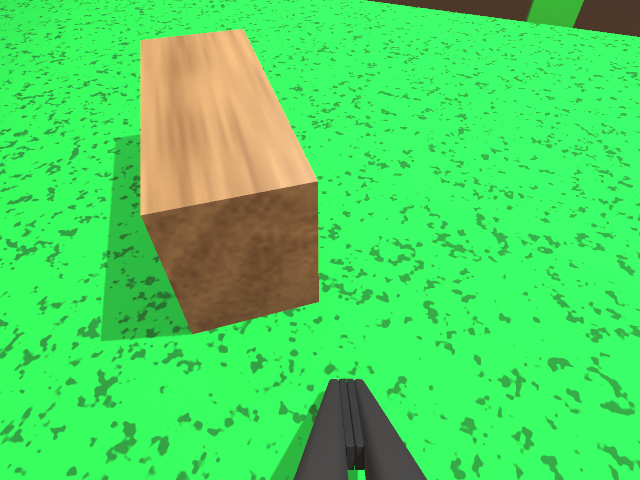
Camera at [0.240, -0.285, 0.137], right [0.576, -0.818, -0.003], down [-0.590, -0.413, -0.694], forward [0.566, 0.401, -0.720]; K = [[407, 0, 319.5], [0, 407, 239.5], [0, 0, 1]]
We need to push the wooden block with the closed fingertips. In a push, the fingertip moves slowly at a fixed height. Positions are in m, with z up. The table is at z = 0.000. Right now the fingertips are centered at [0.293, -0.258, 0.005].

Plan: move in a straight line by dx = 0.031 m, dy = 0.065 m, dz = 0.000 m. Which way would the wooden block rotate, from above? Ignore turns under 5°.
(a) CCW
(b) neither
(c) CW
b

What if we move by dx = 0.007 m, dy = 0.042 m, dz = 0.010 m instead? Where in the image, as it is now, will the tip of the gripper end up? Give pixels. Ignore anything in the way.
[261, 298]

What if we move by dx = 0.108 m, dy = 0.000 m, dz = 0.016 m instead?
[475, 184]
